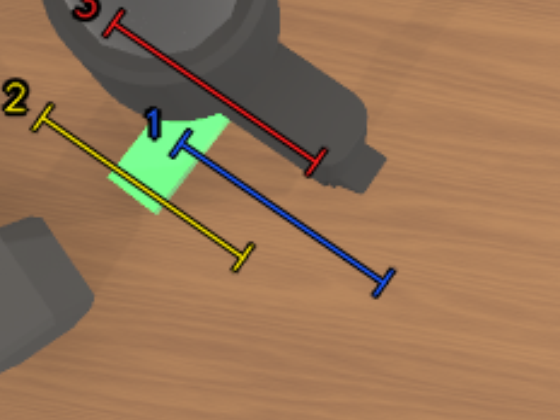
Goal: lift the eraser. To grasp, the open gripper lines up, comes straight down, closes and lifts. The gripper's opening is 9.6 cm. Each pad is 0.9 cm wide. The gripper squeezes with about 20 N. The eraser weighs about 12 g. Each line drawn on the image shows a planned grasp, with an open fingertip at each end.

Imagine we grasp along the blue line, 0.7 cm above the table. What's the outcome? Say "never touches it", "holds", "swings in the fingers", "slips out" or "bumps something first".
bumps something first
